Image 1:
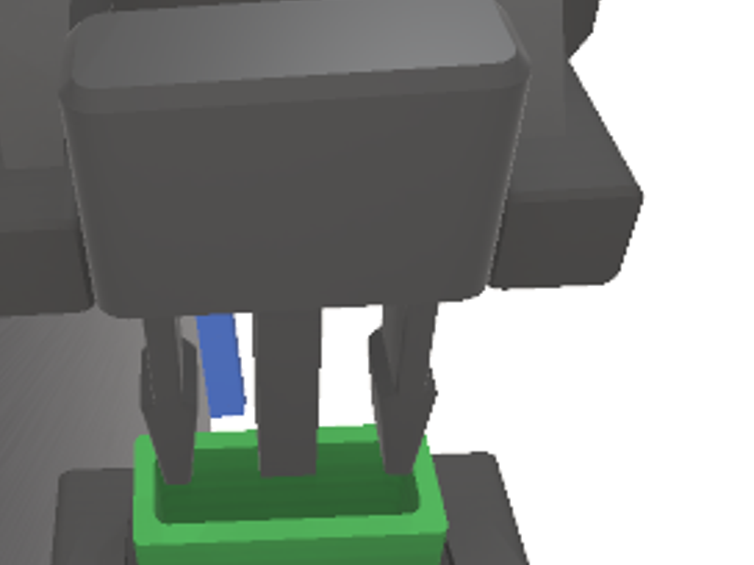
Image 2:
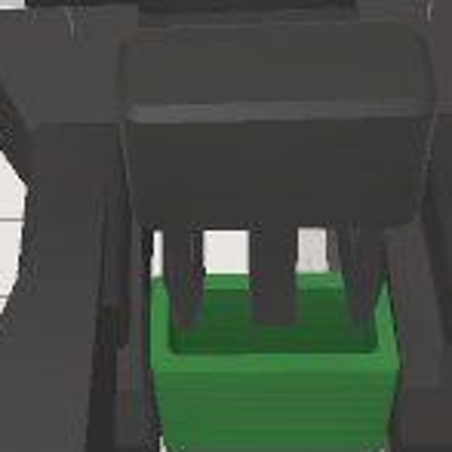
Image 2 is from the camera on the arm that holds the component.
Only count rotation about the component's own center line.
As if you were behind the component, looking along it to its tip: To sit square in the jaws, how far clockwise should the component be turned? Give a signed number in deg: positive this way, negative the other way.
0
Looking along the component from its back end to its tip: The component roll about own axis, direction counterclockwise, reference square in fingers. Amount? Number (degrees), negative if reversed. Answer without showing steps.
0
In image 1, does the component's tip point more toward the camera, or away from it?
Away
